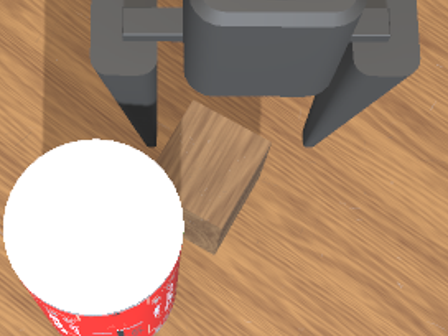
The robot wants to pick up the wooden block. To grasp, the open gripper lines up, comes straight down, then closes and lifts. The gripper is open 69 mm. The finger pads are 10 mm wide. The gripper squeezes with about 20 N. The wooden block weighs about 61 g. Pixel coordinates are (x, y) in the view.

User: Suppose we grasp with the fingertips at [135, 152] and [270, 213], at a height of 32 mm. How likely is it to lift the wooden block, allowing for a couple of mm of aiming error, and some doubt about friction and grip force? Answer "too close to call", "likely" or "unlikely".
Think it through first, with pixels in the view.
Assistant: Way in: clear.
The fingers overlap it by 23 mm from their tips.
Width at the pads: 41 mm
Once gripped, the pads press on it about 5° from head-on.
Weight: about 61 g
Center of mass: [204, 180], 3 mm horizontally from the middle of where it's gripped
The pads can hold that.
Answer: likely
